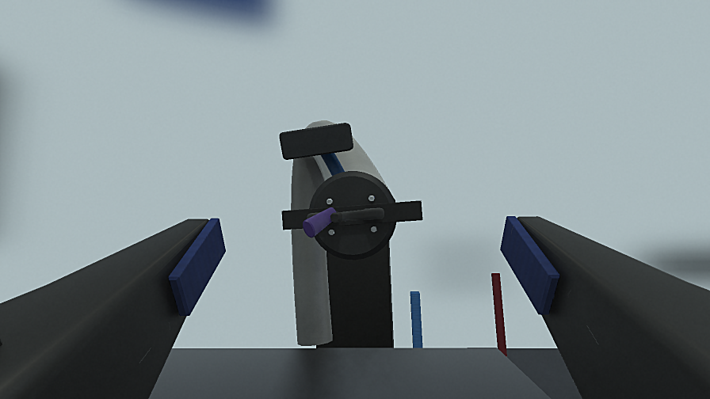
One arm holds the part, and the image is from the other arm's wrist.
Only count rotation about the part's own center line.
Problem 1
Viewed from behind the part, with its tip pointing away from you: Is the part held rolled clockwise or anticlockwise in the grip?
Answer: Clockwise
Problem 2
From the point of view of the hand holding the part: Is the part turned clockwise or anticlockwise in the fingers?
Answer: Clockwise
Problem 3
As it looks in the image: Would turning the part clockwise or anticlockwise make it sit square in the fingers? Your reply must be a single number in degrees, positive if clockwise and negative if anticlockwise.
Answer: 21
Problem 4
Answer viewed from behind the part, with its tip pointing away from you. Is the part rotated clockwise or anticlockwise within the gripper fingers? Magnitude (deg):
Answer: Clockwise, 21 deg
